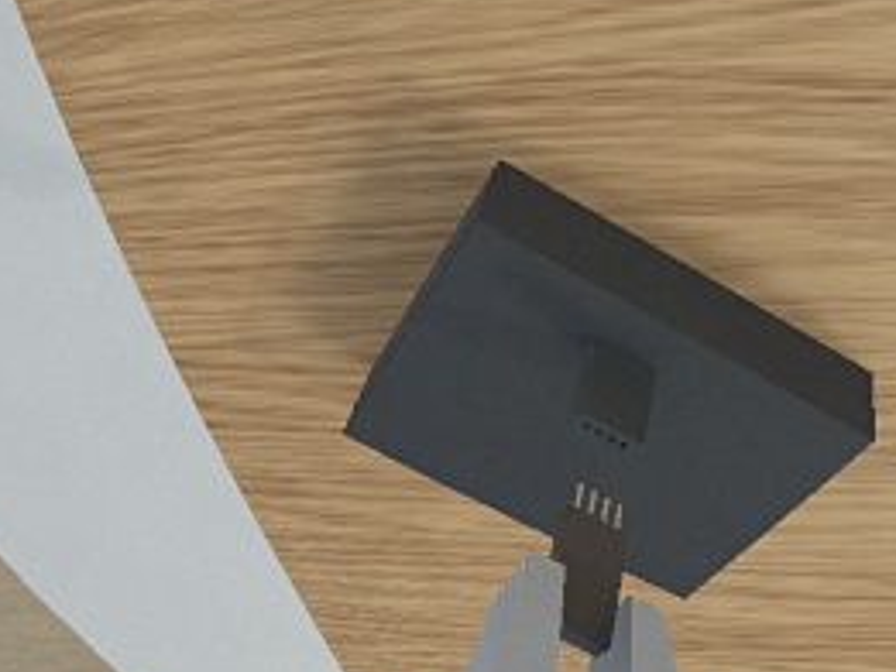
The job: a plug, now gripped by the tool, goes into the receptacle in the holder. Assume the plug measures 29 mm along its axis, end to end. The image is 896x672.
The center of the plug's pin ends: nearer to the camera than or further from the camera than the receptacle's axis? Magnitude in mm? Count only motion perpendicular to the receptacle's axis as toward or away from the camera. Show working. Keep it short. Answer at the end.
Tip at [600, 495], receptacle at [605, 436]
Gap along the axis ≈ 15.1 mm
Pushed straight in, it lands at [613, 430]
Its miss has a component of 8.1 px nearer to the camera
Scale that way ≈ 3.97 px/mm
Offset = 8.1 / 3.97 = 2.0 mm
Final answer: Nearer, 2.0 mm
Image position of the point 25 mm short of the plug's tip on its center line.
[576, 617]
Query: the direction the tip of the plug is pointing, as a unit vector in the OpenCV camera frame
[0.13, -0.61, 0.78]
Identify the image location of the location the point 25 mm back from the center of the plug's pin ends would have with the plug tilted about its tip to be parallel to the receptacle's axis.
[574, 621]
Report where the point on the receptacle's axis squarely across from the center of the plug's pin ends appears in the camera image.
[591, 502]
